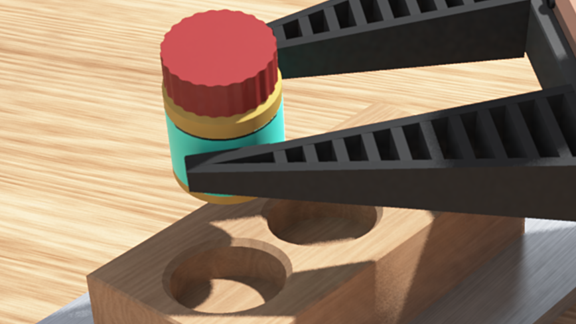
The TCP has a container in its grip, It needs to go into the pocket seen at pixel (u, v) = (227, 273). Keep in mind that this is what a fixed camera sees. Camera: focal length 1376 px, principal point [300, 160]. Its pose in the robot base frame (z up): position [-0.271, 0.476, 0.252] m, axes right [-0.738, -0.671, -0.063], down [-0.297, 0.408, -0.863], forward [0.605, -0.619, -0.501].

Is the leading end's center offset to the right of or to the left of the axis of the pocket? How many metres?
0.0041 m right

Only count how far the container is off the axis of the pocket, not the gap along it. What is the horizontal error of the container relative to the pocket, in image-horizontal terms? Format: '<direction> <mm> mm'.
right 4.1 mm

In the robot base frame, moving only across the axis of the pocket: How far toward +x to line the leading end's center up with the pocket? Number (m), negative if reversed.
-0.0119

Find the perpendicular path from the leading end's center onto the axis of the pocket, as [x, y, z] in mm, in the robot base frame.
[-11.9, 16.2, 0.0]

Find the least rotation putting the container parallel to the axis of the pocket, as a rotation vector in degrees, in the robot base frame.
[10, 12, 0]

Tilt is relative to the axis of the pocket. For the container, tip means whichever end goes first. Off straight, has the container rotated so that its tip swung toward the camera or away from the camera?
Away from the camera

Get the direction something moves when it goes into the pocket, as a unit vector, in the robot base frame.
[0.00, 0.00, -1.00]

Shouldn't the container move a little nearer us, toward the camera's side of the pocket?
Yes
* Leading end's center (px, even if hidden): [229, 167]
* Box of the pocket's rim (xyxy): [168, 241, 285, 308]
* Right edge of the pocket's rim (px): [285, 267]
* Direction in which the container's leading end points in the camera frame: [0.03, 0.70, 0.72]
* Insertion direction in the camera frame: [0.06, 0.86, 0.50]
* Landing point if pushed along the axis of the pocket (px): [236, 237]
